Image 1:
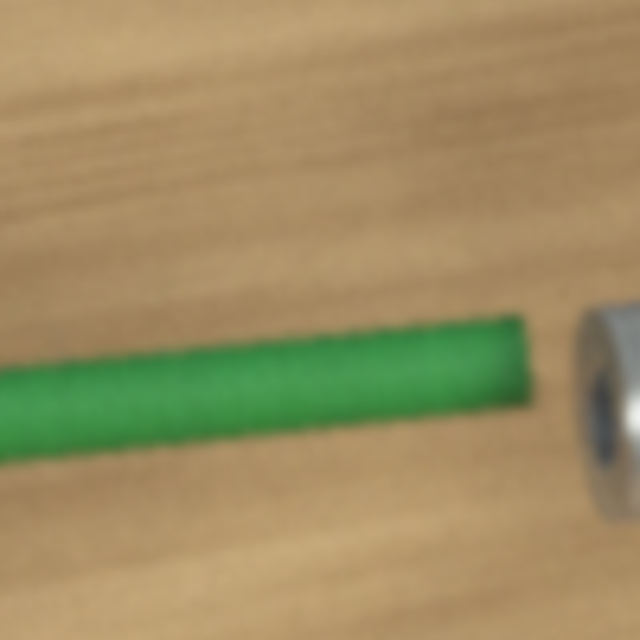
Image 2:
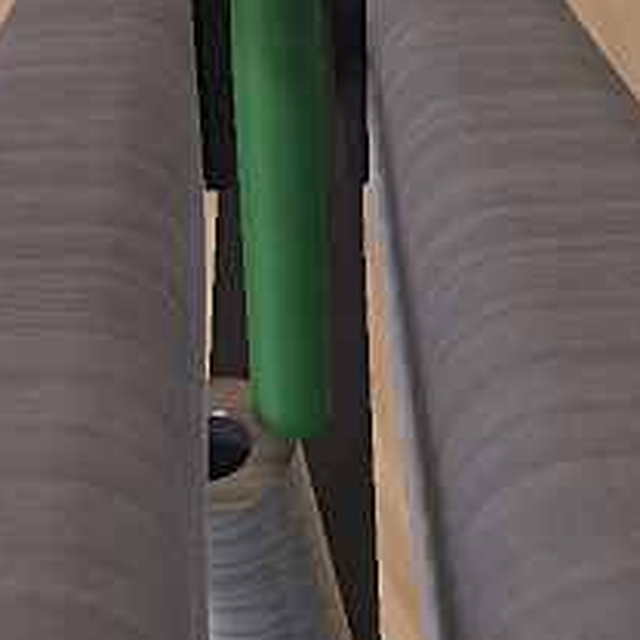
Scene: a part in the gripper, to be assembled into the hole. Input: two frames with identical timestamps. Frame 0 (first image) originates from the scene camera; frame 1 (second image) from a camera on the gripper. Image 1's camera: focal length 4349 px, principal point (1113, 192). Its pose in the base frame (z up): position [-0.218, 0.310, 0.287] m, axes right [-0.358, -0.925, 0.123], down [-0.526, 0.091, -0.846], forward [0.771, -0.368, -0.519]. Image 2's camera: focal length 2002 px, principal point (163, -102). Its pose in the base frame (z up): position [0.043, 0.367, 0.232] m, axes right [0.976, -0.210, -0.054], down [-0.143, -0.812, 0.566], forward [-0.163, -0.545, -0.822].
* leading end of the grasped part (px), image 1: (528, 360)
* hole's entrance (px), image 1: (601, 416)
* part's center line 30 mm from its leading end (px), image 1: (79, 408)
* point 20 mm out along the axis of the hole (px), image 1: (306, 449)
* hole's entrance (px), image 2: (210, 445)
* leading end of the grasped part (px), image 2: (292, 410)
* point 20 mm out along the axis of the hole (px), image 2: (160, 279)
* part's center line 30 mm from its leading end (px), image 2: (278, 115)
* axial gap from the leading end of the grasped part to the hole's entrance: 3.1 mm
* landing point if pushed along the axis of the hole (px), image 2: (298, 434)
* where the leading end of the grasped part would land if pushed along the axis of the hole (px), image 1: (571, 356)
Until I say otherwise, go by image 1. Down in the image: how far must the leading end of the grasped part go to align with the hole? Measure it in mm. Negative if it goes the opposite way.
4.3
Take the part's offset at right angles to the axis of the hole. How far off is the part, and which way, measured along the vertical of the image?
4.3 mm toward the top
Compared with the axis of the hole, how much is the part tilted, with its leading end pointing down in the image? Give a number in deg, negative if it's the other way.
0
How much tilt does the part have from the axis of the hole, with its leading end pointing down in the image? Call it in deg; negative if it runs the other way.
0
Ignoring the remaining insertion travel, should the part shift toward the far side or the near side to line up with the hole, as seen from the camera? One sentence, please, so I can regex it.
It should shift toward the near side.
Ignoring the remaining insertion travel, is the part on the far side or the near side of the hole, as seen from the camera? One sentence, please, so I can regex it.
It is on the far side.
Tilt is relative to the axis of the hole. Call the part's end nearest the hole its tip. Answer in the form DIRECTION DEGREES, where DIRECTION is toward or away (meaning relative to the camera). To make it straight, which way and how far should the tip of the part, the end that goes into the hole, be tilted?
away 10
